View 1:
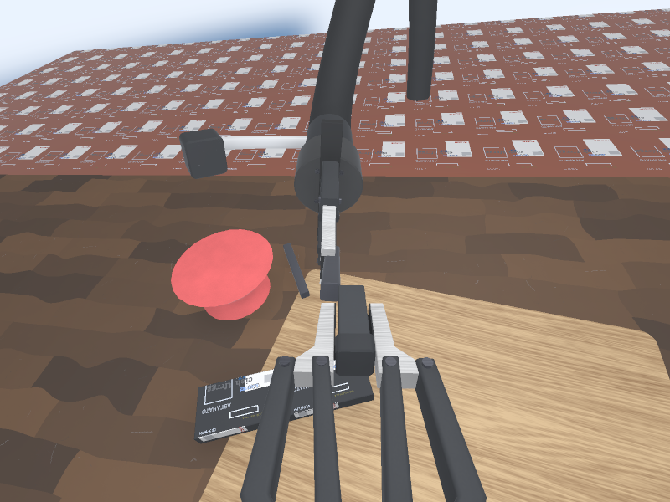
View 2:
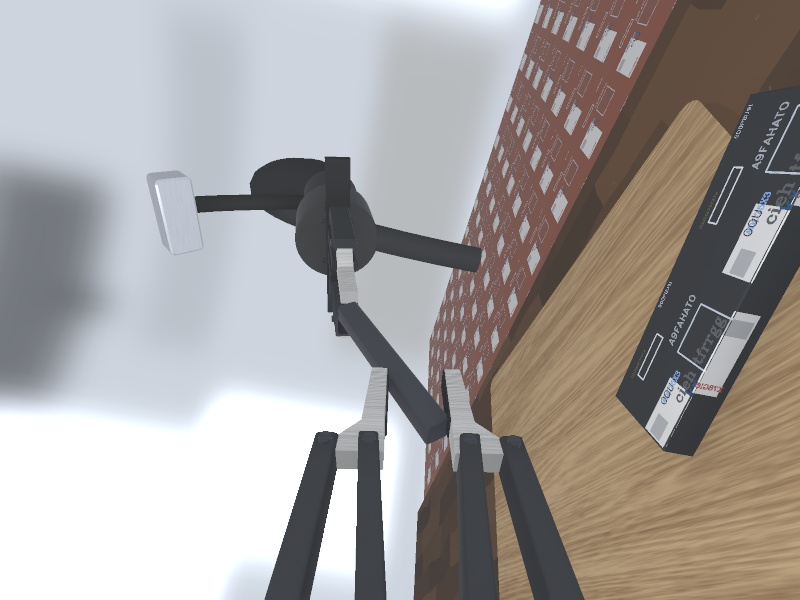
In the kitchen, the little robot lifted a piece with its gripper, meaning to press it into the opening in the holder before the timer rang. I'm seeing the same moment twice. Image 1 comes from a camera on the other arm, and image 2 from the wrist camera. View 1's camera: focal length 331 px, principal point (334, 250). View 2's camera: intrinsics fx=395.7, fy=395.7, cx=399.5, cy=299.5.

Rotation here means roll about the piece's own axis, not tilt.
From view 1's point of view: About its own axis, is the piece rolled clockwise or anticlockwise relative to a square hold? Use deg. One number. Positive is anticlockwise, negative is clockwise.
1
